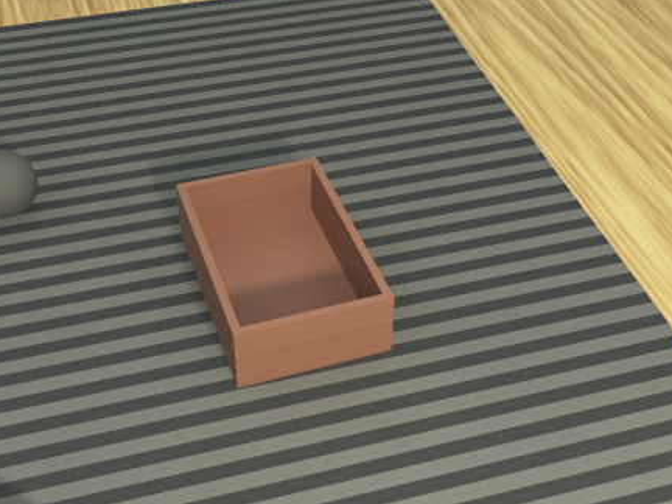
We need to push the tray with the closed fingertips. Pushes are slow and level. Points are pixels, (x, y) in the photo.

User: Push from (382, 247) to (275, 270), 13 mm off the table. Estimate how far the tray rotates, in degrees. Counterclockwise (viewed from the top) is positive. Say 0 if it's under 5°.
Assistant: 0
